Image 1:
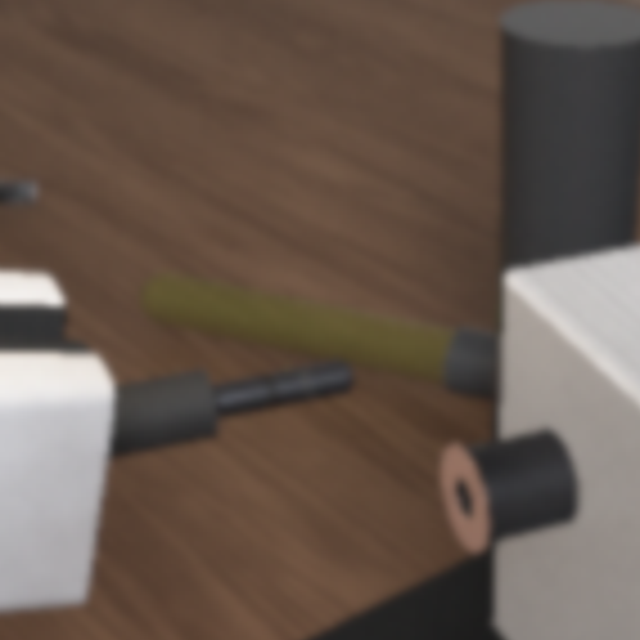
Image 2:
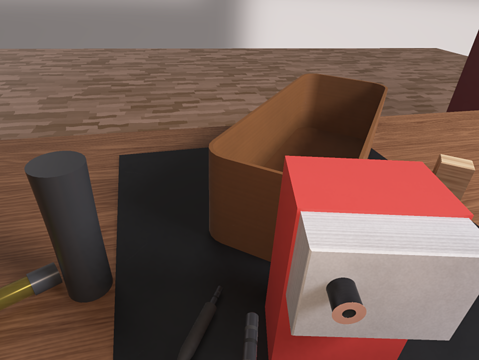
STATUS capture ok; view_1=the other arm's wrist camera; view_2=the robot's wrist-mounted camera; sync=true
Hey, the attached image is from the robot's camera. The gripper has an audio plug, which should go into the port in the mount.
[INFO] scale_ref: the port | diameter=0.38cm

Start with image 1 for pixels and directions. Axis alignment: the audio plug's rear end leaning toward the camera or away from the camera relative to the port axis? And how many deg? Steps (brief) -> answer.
If it were straight, the audio plug would be seen about 72° from end-on
It's seen about 77° from end-on
Its rear end leans 77 - 72 = 5° away from the camera, so its tip points toward the camera
=> 5° away

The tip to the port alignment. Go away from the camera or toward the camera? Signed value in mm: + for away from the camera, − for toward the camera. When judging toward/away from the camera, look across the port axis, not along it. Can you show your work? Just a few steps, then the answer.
Image 1: tip at (349, 375), port at (464, 498)
Image 2: tip at (252, 314), port at (349, 313)
Let g be the gap along the axis, d the offset away from image 1's camera, and s the offset downward in image 1
s ≈ -13.4 mm
In image 1 it looks 8.2 mm out along the axis: 0.93 g + 0.36 d + 0.02 s = 8.2
In image 2 it looks -25.0 mm across the axis (right is positive): -0.98 d + 0.18 s = -25.0
Solving: g = 0.2 mm, d = 23.0 mm
=> -23.0

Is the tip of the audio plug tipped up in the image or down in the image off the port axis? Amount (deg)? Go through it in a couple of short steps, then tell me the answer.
Tip at (349, 375)
20 mm back along its center line: (149, 415)
If it were straight, that would be at (152, 416)
The difference has a component of 2.5 px up in the image
At about 10.42 px/mm, that's 2.5 / 10.42 = 0.2 mm
Its rear end leans asin(0.2 / 20) = 1° that way, so its tip points down in the image
=> 1° down
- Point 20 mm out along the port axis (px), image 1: (241, 552)
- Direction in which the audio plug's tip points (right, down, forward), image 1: [0.94, -0.19, 0.27]
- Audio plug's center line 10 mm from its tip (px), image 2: (249, 350)
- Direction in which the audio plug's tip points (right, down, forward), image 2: [0.09, -0.56, 0.83]
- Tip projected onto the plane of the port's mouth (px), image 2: (252, 313)
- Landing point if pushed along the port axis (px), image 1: (352, 375)
